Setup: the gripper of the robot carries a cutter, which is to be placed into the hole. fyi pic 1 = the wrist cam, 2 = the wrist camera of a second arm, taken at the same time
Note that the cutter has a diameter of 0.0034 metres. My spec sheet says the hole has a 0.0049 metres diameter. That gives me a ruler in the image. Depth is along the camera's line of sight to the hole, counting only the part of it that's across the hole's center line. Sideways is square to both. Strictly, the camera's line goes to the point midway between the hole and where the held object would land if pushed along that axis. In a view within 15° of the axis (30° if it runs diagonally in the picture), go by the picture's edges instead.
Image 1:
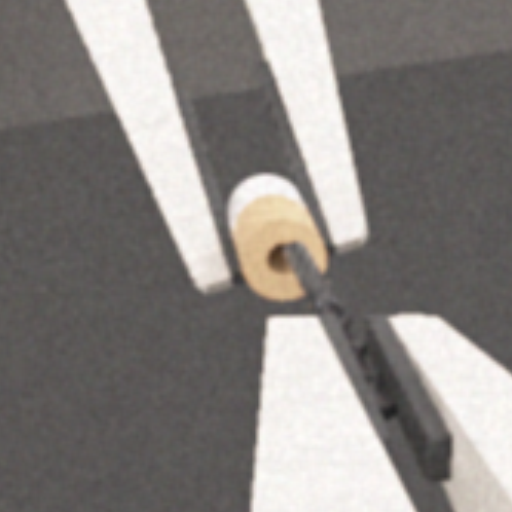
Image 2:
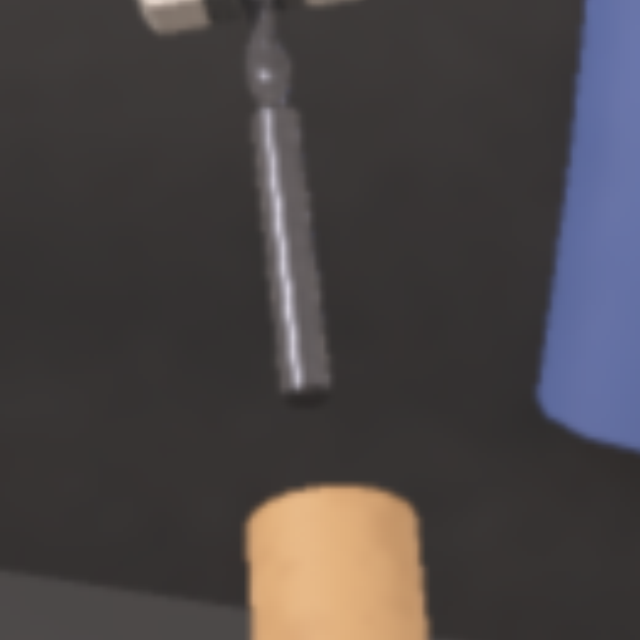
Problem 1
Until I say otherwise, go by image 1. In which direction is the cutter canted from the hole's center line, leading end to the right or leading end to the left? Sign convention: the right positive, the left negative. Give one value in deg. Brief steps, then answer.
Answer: Leading end at (295, 251)
50 mm back along its center line: (373, 390)
If it were straight, that would be at (354, 390)
The difference has a component of 17.9 px to the right
At about 9.8 px/mm, that's 17.9 / 9.8 = 1.8 mm
Its rear end leans asin(1.8 / 50) = 2° that way, so its leading end points to the left
Final answer: -2
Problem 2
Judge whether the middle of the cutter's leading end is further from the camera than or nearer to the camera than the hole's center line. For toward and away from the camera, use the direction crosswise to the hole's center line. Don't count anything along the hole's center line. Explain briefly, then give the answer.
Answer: Image 1: leading end at (295, 251), hole at (283, 259)
Image 2: leading end at (307, 400), hole at (331, 525)
Let g be the gap along the axis, d the offset away from image 1's camera, and s the offset to the right in image 1
s ≈ 1.9 mm
In image 1 it looks -0.4 mm out along the axis: 0.31 g + 0.95 d - 0.01 s = -0.4
In image 2 it looks 9.1 mm out along the axis: 0.89 g - 0.43 d + 0.11 s = 9.1
Solving: g = 8.5 mm, d = -3.2 mm
Final answer: nearer
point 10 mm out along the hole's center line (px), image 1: (292, 281)
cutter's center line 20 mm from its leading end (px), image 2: (281, 172)
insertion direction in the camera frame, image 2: [0.00, 0.87, -0.50]
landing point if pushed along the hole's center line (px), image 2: (314, 504)
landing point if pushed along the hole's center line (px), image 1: (288, 234)
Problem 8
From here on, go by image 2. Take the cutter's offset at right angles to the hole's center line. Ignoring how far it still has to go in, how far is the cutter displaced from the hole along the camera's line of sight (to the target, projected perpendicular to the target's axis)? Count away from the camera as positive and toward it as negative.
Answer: -3.5 mm
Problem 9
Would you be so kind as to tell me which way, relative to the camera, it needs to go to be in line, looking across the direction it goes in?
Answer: Away from the camera
